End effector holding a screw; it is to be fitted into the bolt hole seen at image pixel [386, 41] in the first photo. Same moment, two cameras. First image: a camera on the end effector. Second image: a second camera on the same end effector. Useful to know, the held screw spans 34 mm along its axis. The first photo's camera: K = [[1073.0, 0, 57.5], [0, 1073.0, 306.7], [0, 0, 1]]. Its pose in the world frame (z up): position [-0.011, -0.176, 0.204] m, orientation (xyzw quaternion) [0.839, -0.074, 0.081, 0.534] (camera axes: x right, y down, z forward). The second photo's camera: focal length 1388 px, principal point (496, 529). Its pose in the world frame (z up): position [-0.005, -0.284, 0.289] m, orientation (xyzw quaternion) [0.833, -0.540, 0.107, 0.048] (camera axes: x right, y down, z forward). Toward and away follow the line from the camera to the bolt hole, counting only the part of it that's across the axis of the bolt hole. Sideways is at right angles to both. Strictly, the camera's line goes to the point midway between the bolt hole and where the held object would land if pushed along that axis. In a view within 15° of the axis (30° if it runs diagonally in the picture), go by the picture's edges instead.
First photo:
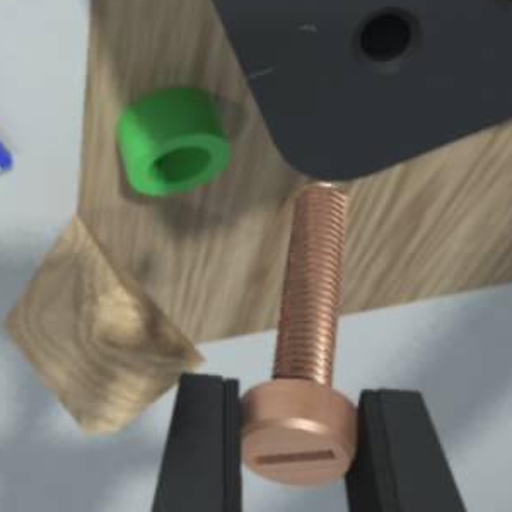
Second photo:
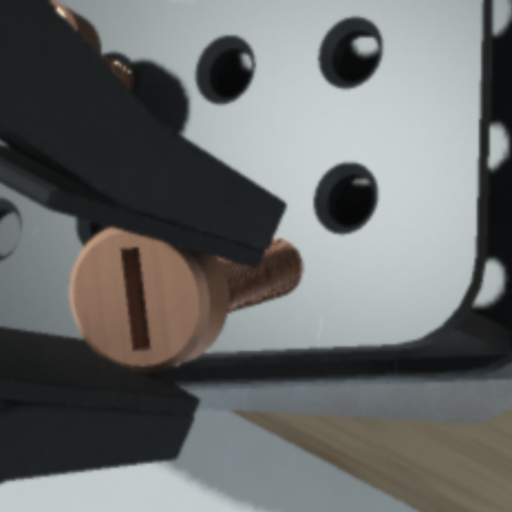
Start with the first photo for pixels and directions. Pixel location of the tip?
(321, 200)
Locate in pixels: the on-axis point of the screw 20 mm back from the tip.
(306, 340)
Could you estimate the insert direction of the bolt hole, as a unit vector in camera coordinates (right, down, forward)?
[0.06, -0.54, 0.84]
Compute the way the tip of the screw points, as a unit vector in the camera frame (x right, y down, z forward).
[0.23, -0.77, 0.60]
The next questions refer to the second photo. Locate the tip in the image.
(276, 267)
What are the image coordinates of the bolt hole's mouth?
(345, 198)
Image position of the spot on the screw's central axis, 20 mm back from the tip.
(202, 284)
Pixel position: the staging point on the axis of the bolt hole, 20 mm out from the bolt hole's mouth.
(253, 145)
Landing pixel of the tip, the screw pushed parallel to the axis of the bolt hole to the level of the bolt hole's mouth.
(380, 312)
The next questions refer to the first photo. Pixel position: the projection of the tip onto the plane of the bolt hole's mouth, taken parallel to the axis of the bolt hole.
(295, 119)
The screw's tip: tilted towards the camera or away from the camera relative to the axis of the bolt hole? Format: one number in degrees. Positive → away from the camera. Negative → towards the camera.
-12
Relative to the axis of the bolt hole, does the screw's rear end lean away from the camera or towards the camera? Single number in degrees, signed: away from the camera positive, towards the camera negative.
12
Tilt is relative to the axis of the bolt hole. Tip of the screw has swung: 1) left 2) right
2
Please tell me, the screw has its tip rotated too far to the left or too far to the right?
Too far to the right.
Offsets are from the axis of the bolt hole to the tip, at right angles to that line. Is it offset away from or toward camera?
Away
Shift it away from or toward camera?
Toward
